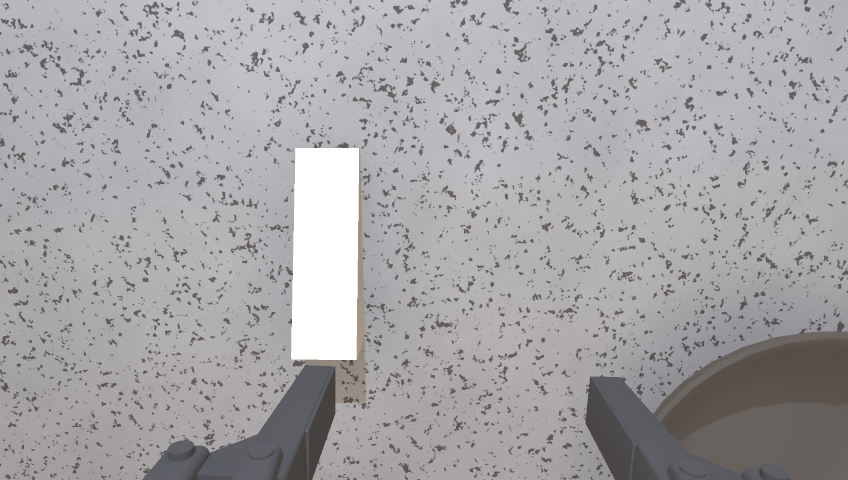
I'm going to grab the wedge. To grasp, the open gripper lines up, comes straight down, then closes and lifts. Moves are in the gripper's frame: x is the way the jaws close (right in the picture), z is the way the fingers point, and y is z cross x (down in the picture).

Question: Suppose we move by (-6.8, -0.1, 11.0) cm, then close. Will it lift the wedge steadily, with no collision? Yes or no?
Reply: Yes

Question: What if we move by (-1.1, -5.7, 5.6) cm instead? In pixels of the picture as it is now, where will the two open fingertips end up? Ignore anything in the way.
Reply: (332, 162) and (525, 169)

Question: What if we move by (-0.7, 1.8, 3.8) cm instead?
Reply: (334, 384) and (529, 391)

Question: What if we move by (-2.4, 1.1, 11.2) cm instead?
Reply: (328, 298) and (469, 303)

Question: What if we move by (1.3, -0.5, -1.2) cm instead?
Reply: (378, 396) and (655, 407)
